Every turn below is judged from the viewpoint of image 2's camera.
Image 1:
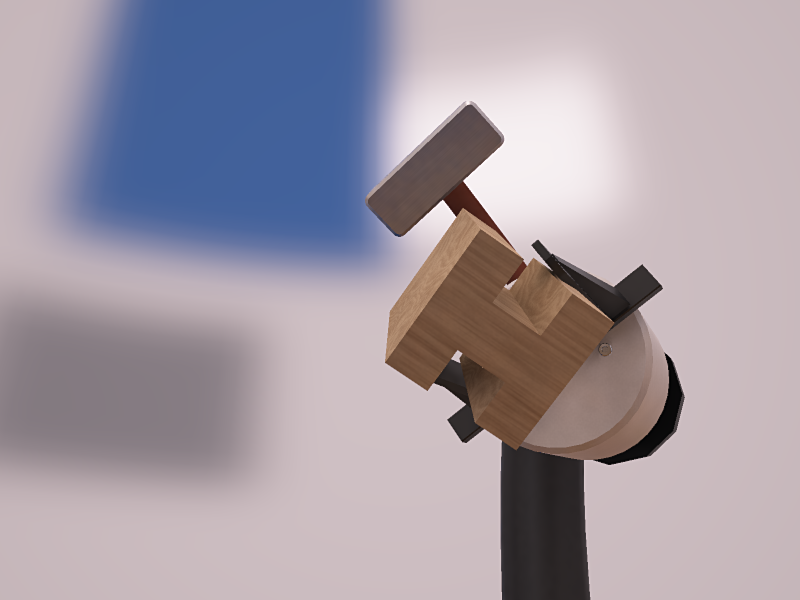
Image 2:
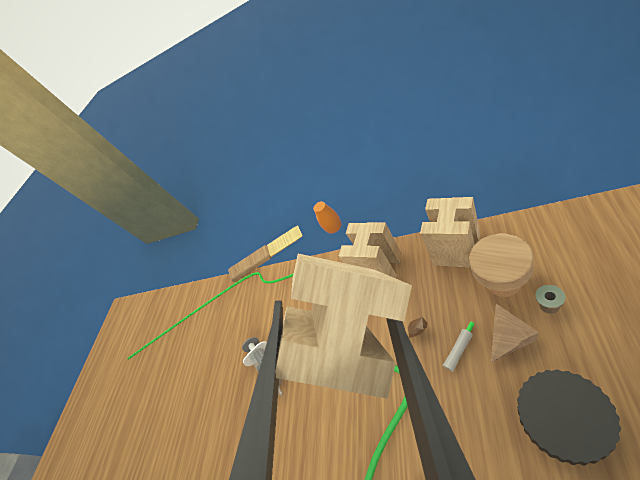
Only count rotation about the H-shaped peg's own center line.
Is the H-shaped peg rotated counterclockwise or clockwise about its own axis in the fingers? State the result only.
Clockwise
